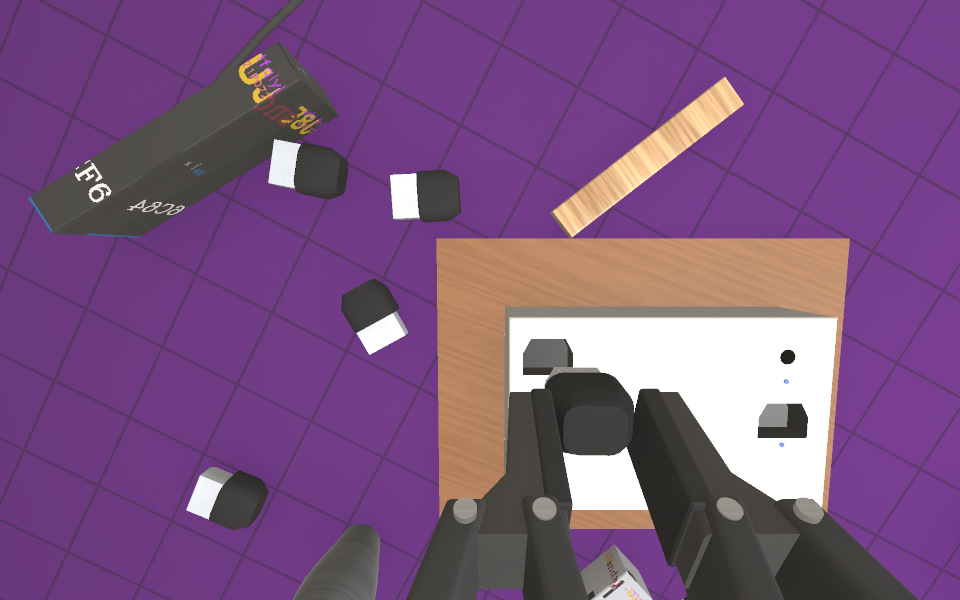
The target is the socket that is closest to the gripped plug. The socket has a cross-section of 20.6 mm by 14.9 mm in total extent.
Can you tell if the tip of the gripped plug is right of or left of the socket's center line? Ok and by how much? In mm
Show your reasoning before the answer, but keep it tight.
Tip at [574, 387], socket at [548, 357]
Gap along the axis ≈ 37.9 mm
Pushed straight in, it lands at [556, 360]
Its miss has a component of 8.0 px right
Scale that way ≈ 2.43 px/mm
Offset = 8.0 / 2.43 = 3.3 mm
So: 3.3 mm right
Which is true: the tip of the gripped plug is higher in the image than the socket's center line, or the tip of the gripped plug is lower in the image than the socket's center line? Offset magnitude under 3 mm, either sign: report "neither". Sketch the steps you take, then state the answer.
Tip at [574, 387], socket at [548, 357]
Gap along the axis ≈ 37.9 mm
Pushed straight in, it lands at [556, 360]
Its miss has a component of 3.3 px down in the image
Scale that way ≈ 2.39 px/mm
Offset = 3.3 / 2.39 = 1.4 mm
So: neither
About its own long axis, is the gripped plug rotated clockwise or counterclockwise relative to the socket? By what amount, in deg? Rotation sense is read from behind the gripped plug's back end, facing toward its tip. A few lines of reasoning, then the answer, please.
Across its tip, its midline runs from [544, 387] to [605, 388]
Matched to the socket, that would run from [544, 387] to [605, 388]
So it's rolled about 0°
So: 0°
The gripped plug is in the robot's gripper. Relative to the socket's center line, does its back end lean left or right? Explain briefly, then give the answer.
Tip at [574, 387]
30 mm back along its center line: [594, 429]
If it were straight, that would be at [598, 422]
The difference has a component of 3.1 px left
At about 3.85 px/mm, that's 3.1 / 3.85 = 0.8 mm
Its back end leans asin(0.8 / 30) = 2° that way, so its tip points right
So: Left
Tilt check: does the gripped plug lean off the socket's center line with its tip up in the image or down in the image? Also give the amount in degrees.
4° up
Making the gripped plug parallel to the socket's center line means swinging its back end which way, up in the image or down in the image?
Up
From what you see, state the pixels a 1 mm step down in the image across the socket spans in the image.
2.4
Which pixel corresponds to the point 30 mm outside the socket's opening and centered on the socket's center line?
[560, 377]
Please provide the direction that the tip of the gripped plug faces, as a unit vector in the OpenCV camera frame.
[0.03, -0.17, 0.99]
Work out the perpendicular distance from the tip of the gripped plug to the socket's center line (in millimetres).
3.6
